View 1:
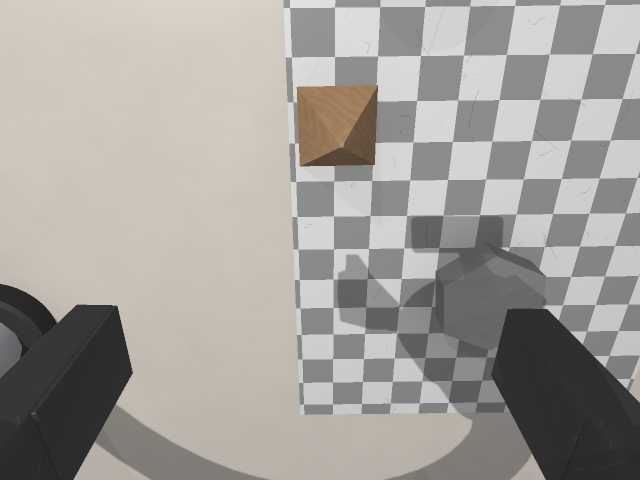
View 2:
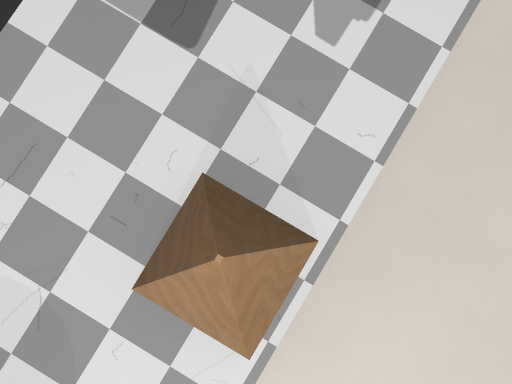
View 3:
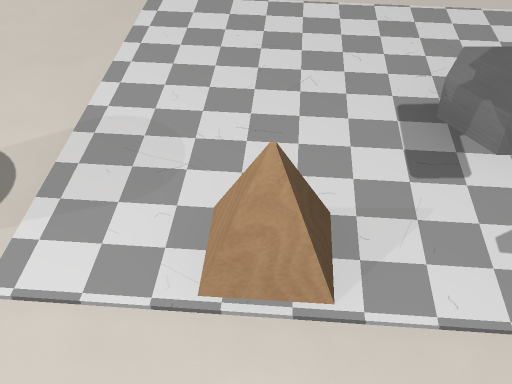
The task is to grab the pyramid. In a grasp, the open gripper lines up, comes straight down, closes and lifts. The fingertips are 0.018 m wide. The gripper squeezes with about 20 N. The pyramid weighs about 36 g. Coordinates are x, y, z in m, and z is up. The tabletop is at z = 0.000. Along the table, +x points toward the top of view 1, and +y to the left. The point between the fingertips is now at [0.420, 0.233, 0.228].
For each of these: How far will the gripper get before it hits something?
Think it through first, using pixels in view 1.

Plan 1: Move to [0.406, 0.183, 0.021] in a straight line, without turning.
Path of the gripper's tip: [313, 341] to [390, 158]
Height above the table: 0.228 m to 0.021 m
After 0.195 m, a finger hits the pyramid at [326, 149].
Answer: About 0.195 m
